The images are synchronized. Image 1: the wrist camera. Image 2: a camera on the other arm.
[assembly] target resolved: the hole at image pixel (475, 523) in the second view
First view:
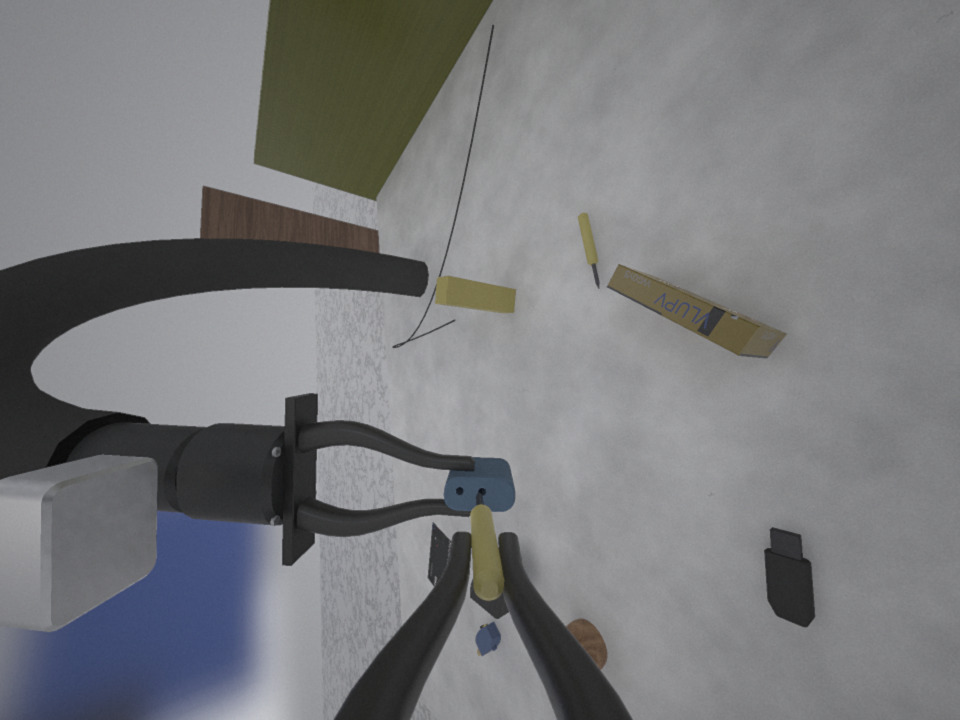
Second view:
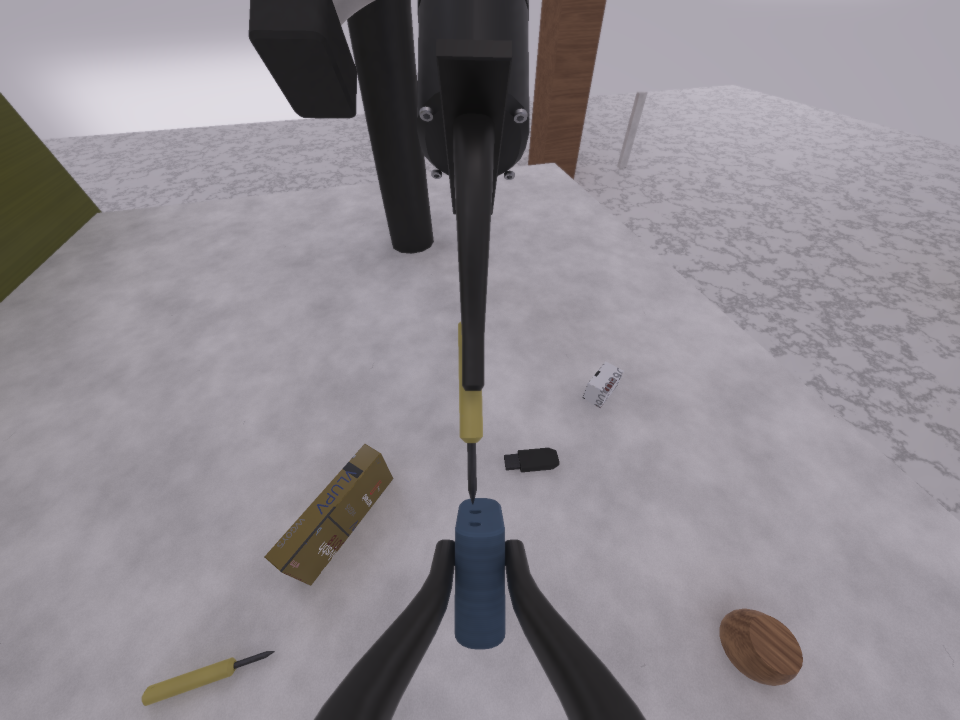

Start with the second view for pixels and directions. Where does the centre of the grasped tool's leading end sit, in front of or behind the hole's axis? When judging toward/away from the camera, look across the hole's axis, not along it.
Behind
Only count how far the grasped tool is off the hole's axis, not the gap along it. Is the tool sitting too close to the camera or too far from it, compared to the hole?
Too far
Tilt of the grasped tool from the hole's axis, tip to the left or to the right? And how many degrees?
1 degree right
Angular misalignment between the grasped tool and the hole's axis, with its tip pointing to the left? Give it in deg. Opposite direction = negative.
-1
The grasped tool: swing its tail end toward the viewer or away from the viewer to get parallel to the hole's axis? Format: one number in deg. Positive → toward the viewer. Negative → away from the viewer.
+4
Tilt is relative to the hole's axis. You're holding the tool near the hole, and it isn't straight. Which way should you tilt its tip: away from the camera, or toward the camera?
away
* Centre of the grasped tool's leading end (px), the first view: (478, 492)
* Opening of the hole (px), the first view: (459, 491)
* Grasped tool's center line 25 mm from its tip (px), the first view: (481, 516)
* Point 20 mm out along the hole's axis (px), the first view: (456, 510)
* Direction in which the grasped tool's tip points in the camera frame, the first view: [-0.05, 0.00, 1.00]
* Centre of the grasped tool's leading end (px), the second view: (472, 504)
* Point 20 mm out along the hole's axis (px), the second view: (475, 462)
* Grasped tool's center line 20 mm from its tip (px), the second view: (471, 447)
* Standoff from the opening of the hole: 3.2 mm
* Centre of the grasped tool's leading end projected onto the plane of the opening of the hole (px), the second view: (472, 513)
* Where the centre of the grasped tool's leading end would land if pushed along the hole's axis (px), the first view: (478, 490)
